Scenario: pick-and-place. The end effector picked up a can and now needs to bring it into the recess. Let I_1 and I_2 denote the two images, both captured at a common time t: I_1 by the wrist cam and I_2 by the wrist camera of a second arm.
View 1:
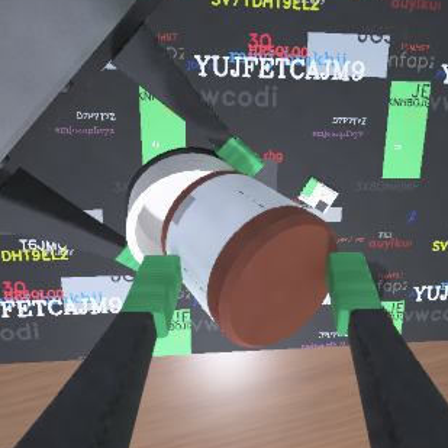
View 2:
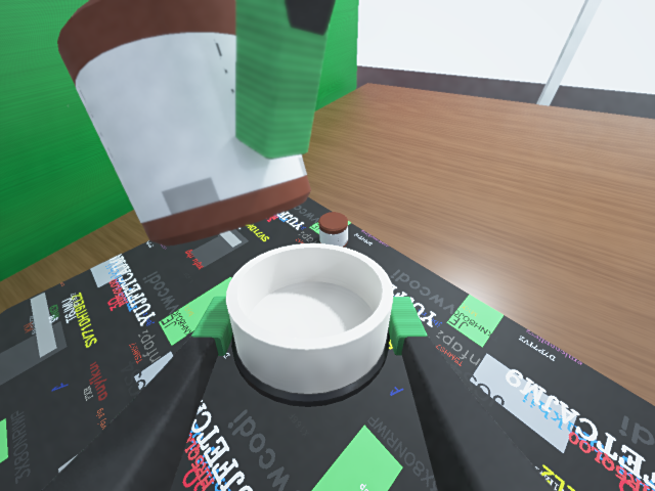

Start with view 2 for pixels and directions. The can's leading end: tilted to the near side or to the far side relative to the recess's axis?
near side
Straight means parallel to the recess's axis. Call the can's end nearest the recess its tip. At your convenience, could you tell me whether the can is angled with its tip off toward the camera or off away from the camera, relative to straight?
Toward
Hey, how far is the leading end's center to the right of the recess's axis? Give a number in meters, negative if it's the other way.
-0.0191
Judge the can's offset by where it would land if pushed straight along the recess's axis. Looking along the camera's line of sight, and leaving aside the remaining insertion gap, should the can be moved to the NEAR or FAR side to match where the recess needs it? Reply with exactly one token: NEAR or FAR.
FAR
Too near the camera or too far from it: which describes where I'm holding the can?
Too near the camera.
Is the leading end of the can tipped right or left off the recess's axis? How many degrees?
right, 13°
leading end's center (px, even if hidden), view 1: (215, 223)
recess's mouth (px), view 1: (195, 230)
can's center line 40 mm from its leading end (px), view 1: (288, 286)
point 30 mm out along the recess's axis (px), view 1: (203, 275)
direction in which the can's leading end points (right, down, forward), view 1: [-0.58, -0.34, 0.74]
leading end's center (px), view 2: (239, 219)
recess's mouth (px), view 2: (311, 282)
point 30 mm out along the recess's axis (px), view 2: (309, 198)
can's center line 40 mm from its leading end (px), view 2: (173, 43)
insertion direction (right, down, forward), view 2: [-0.01, 0.87, 0.49]
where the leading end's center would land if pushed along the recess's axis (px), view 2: (252, 302)
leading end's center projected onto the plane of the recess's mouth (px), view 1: (205, 187)
